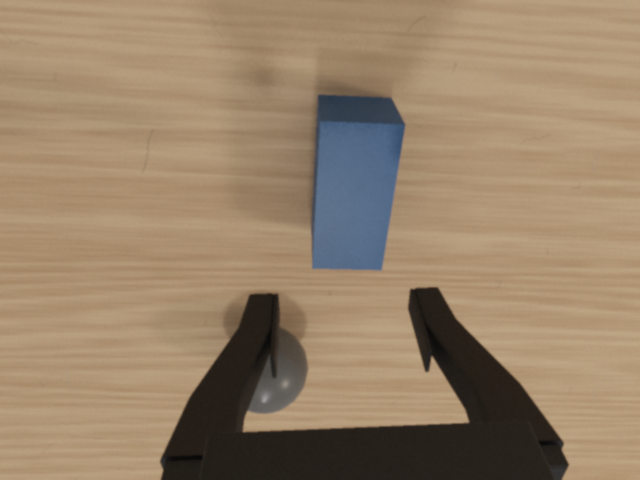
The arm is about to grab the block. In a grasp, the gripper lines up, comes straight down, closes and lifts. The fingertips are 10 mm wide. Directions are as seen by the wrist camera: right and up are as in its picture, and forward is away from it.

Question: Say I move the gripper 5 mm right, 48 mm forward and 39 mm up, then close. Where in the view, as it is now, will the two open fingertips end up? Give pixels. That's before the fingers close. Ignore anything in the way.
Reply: (299, 203) and (399, 199)

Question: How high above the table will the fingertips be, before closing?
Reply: 31 mm

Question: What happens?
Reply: It's held firmly, and lifts cleanly.

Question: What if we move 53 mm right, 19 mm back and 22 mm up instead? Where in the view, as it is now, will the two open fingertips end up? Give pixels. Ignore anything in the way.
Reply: (444, 240) and (590, 235)

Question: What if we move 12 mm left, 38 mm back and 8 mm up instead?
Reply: (223, 293) and (392, 287)

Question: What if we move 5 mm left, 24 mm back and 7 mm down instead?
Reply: (256, 338) and (407, 332)

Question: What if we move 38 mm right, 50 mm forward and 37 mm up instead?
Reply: (370, 208) and (469, 204)

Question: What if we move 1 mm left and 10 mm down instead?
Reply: (275, 330) and (405, 325)

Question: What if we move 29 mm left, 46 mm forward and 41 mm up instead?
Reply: (224, 199) and (325, 196)

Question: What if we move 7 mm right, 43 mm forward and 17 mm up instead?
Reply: (303, 251) and (406, 247)
